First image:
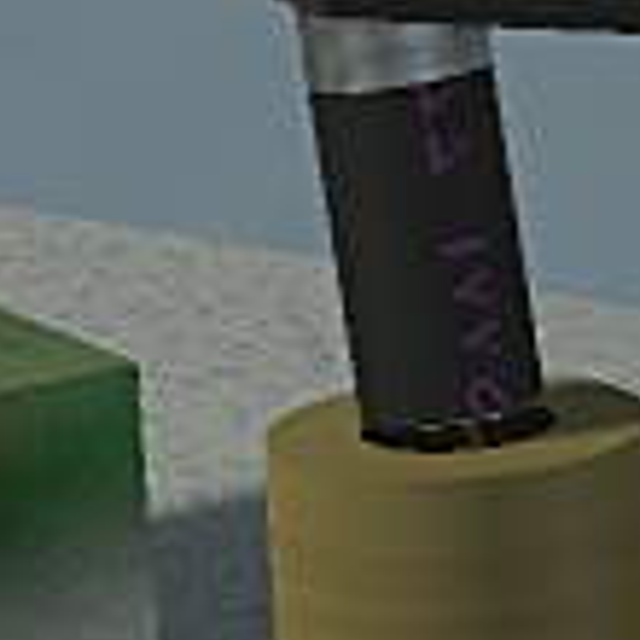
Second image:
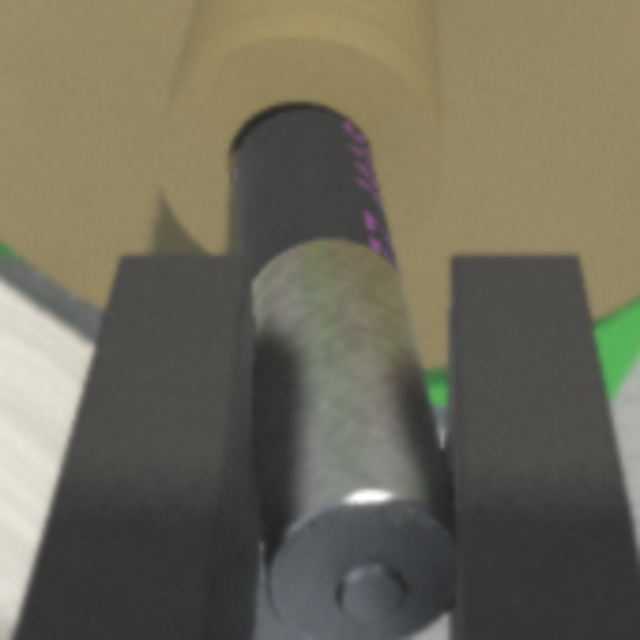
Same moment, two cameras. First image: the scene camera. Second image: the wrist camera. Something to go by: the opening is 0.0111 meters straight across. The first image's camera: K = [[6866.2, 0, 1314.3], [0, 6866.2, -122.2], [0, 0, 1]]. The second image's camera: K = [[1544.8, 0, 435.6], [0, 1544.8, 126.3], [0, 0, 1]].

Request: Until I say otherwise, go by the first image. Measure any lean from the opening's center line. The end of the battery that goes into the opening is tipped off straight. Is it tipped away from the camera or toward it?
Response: toward

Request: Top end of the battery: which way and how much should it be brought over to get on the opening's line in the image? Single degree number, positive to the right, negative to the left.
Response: 5°
